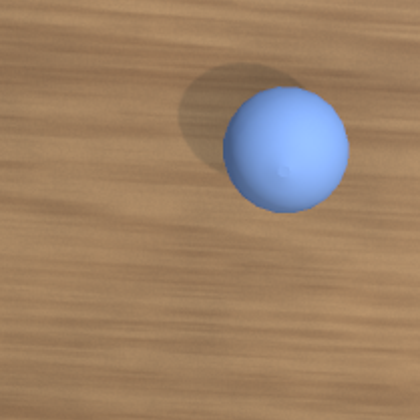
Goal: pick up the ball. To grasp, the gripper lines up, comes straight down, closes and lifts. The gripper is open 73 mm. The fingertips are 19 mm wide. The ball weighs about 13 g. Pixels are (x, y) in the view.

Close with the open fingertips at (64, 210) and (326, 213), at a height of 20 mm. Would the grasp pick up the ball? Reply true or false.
false
